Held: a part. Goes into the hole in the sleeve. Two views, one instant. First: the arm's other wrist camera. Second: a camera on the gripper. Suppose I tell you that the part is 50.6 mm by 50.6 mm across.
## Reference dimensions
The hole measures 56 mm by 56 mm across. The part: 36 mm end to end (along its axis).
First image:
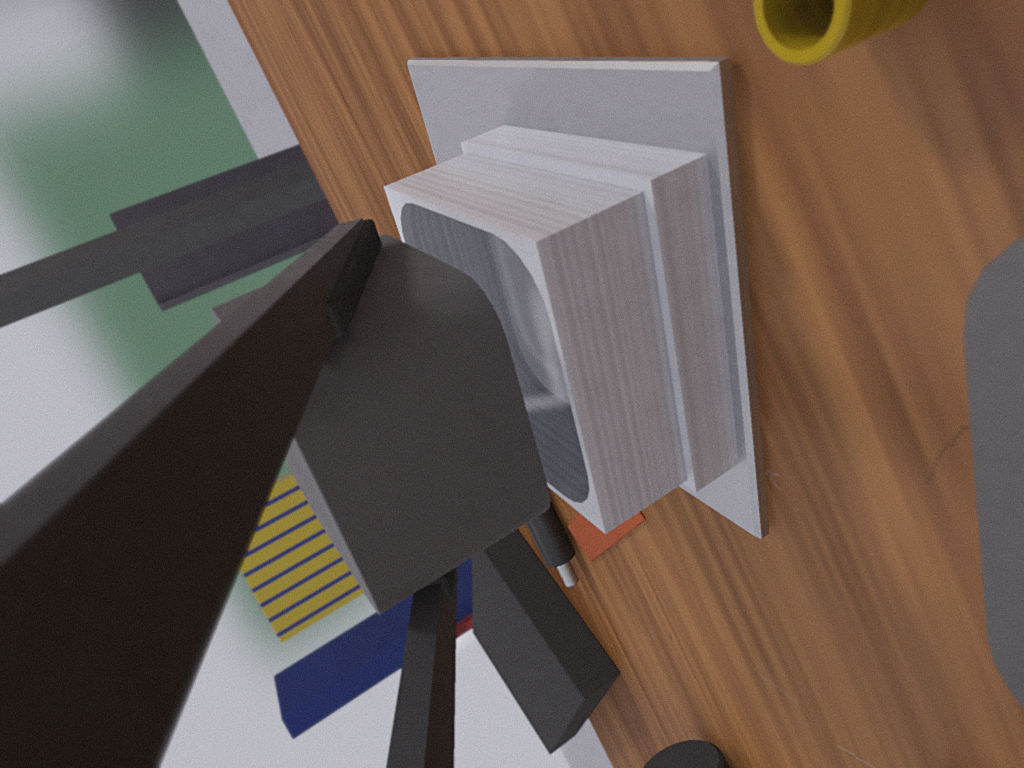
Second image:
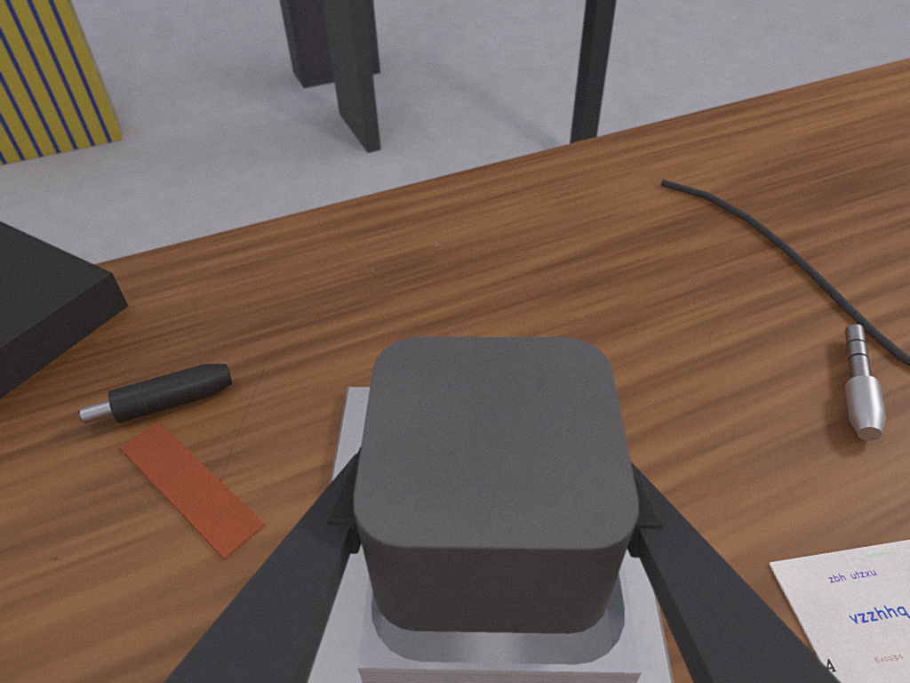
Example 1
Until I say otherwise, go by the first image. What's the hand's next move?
It's lined up and straight, so slide it straight in.
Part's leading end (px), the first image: (461, 369)
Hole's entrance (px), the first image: (488, 350)
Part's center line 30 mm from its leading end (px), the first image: (320, 442)
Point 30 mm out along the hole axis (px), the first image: (350, 422)
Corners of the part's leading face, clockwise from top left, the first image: (371, 225), (492, 285), (560, 528), (441, 422)
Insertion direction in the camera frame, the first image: [0.83, -0.45, 0.34]
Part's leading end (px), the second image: (489, 522)
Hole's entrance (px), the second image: (495, 539)
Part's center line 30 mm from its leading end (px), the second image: (492, 444)
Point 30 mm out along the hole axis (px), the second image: (499, 467)
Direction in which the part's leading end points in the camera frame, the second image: [0.02, 0.71, 0.70]
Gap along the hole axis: 6.2 mm
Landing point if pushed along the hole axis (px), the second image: (489, 535)
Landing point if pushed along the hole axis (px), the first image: (487, 355)
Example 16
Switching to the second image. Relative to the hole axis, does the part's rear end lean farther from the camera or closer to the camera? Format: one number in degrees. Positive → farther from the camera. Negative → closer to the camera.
0
